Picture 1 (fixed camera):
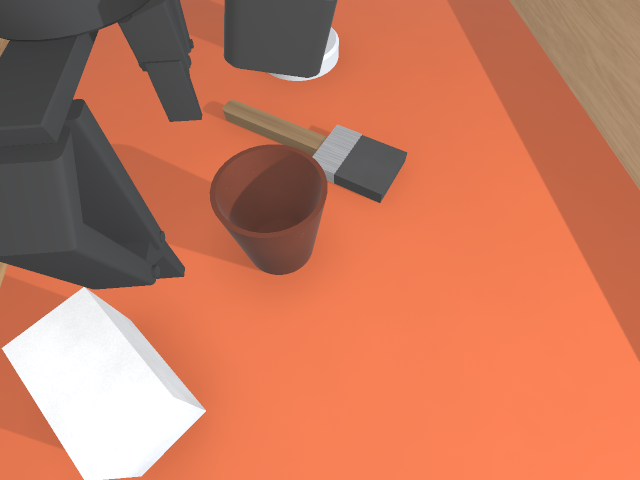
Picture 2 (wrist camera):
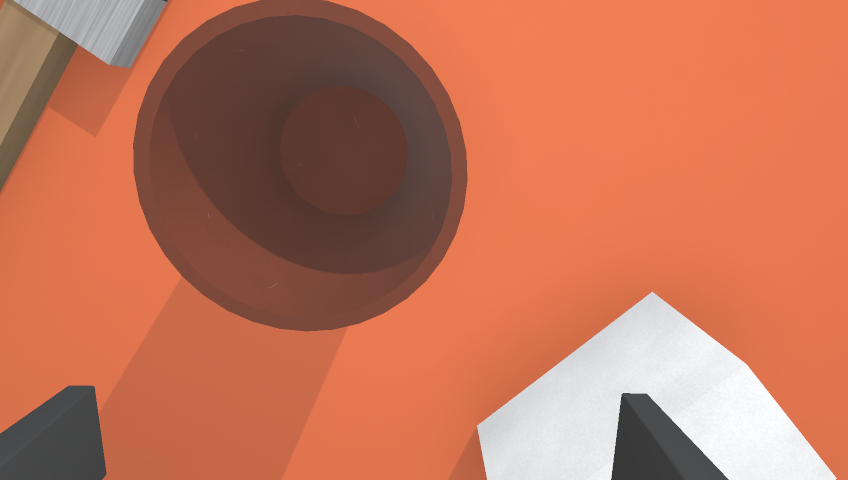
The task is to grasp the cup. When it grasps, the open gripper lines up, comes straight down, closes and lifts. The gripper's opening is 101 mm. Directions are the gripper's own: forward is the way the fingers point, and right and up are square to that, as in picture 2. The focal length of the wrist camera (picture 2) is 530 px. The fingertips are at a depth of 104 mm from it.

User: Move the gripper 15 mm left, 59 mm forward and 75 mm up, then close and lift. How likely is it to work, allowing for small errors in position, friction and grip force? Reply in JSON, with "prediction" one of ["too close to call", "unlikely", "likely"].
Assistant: {"prediction": "too close to call"}
